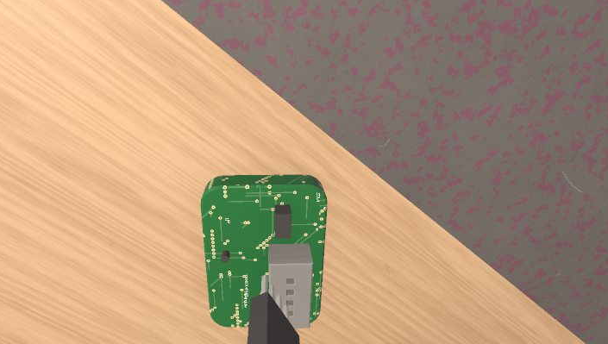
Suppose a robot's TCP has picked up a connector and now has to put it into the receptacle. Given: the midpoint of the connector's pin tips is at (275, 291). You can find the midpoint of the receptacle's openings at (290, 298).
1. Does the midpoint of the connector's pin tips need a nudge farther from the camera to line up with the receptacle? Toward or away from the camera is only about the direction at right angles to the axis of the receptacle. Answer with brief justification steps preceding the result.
Leading end at (275, 291), receptacle at (290, 298)
Gap along the axis ≈ 2.7 mm
Pushed straight in, it lands at (275, 285)
Its miss has a component of 13.4 px closer to the camera
Scale that way ≈ 2.14 px/mm
Offset = 13.4 / 2.14 = 6.3 mm
Answer: yes
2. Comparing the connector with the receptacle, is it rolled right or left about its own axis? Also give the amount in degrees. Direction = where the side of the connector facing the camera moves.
left, 29 degrees
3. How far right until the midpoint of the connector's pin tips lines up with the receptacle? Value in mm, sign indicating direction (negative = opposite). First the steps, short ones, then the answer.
Leading end at (275, 291), receptacle at (290, 298)
Gap along the axis ≈ 2.7 mm
Pushed straight in, it lands at (275, 285)
Its miss has a component of 14.5 px left
Scale that way ≈ 2.75 px/mm
Offset = 14.5 / 2.75 = 5.3 mm
Answer: +5.3
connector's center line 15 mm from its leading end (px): (275, 330)
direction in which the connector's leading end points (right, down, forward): [0.00, -0.33, 0.94]
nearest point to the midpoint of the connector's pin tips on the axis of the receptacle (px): (291, 304)
